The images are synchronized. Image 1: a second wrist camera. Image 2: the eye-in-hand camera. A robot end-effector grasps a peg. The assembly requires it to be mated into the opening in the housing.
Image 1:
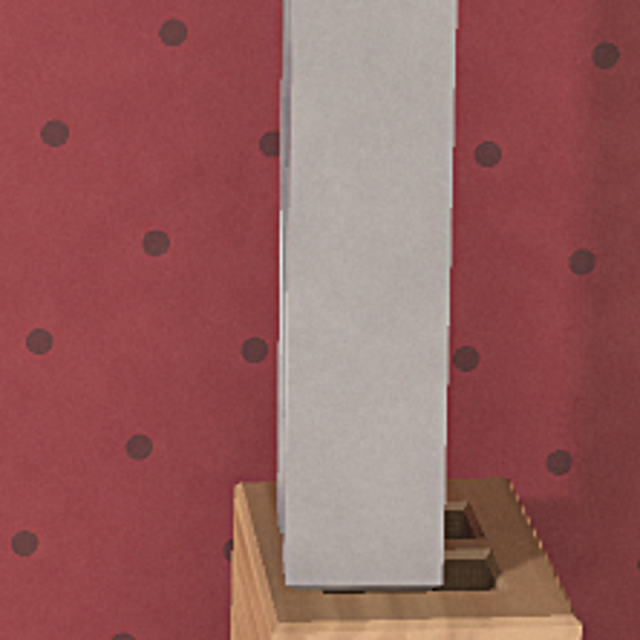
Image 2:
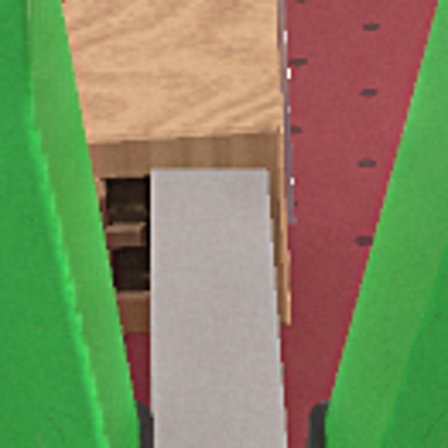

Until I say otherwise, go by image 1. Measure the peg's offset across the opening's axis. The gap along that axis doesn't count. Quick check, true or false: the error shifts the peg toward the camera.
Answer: True
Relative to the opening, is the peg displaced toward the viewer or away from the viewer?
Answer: Toward the viewer
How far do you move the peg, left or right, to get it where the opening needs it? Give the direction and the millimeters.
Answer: 2.5 mm right
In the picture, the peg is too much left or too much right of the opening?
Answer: Too much left
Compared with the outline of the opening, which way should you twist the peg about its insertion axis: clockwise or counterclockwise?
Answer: Twist it counterclockwise.
